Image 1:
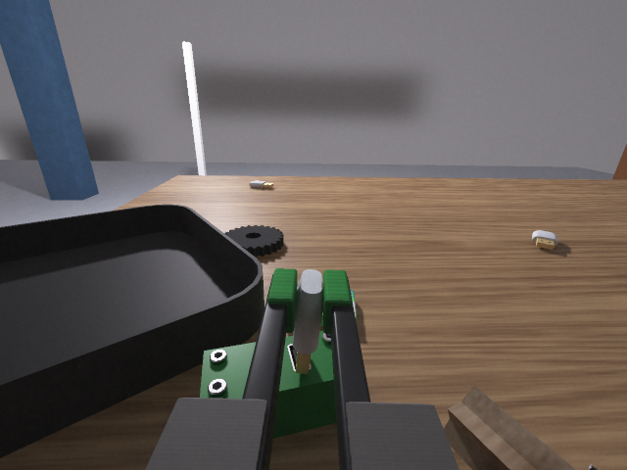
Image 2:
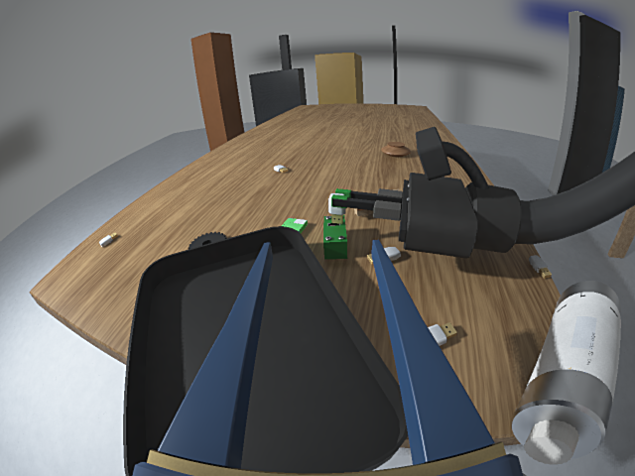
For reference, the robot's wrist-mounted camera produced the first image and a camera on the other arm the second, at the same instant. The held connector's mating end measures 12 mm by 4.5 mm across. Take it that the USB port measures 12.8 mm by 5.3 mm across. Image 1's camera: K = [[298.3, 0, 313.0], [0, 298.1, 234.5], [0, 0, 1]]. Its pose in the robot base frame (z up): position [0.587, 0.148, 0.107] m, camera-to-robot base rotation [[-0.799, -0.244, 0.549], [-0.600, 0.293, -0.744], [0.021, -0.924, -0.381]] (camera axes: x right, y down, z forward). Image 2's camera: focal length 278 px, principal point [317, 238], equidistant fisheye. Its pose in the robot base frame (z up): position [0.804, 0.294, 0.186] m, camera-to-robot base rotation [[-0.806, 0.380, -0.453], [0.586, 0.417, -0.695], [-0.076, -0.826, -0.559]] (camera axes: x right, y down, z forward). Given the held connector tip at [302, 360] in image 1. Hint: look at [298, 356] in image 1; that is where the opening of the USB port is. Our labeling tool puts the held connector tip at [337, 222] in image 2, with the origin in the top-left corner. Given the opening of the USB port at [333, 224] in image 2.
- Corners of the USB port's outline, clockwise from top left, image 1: [288, 345], [301, 343], [310, 368], [295, 371]
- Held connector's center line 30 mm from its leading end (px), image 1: [310, 290]
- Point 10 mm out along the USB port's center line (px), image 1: [299, 335]
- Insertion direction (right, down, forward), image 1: [-0.02, 0.92, 0.38]
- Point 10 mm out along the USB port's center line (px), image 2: [333, 216]
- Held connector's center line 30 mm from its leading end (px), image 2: [337, 197]
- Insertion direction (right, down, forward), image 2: [0.08, 0.83, 0.56]
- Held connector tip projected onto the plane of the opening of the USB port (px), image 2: [337, 224]
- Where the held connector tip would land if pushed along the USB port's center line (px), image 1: [302, 364]

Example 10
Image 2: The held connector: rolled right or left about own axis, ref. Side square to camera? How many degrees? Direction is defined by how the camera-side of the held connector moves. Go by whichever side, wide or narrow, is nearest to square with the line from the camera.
Unclear from this view: probably between 34 degrees left and 9 degrees right. A closer look or another angle would help.

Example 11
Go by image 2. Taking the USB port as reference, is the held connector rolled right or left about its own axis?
Left

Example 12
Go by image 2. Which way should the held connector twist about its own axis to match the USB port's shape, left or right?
Right

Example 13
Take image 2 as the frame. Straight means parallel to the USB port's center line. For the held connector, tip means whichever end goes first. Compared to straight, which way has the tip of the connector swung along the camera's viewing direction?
Toward the camera

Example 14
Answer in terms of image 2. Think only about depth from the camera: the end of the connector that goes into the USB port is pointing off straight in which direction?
Toward the camera
